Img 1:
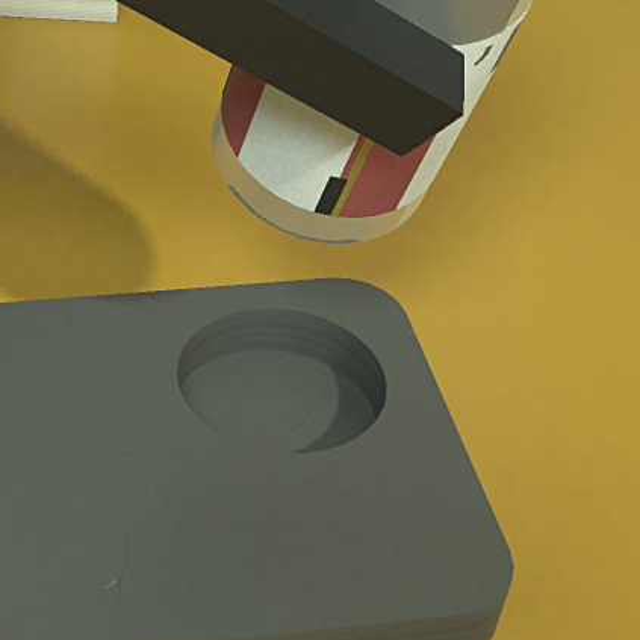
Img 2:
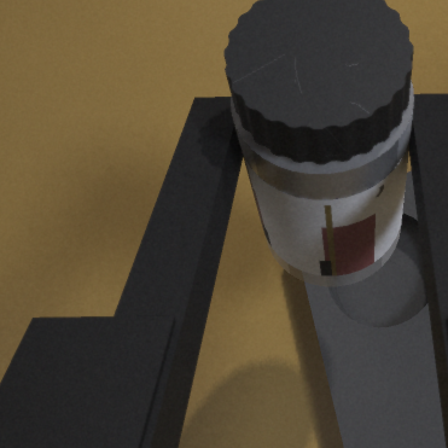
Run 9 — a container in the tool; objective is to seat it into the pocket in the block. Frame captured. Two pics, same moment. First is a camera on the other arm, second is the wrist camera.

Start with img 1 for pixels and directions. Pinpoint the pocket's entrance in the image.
(281, 377)
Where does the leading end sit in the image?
(317, 157)
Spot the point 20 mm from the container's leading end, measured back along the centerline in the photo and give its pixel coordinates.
(352, 79)
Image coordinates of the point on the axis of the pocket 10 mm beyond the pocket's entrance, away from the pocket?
(288, 338)
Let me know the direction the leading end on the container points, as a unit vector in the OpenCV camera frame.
[-0.15, 0.45, 0.88]
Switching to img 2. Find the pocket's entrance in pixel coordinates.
(381, 266)
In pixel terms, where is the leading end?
(332, 224)
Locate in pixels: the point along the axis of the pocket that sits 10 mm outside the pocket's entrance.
(373, 259)
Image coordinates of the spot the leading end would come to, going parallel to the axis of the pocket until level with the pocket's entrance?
(379, 267)
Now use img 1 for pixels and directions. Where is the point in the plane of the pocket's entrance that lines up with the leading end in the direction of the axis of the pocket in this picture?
(281, 375)
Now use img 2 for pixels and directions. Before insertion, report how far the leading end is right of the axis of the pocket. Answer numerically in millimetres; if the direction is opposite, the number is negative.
-1
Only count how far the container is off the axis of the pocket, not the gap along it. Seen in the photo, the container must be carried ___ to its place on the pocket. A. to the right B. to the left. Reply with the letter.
A
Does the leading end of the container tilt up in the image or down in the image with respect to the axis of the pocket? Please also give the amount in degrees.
8.3° down
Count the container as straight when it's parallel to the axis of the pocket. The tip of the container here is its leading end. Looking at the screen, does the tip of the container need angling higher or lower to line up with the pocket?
Higher
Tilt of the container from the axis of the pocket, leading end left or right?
left
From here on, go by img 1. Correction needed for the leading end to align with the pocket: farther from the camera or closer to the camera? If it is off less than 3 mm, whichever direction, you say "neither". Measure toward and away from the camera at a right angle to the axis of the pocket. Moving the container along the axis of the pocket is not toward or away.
neither
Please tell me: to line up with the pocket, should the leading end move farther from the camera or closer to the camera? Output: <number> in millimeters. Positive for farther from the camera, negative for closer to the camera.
-1
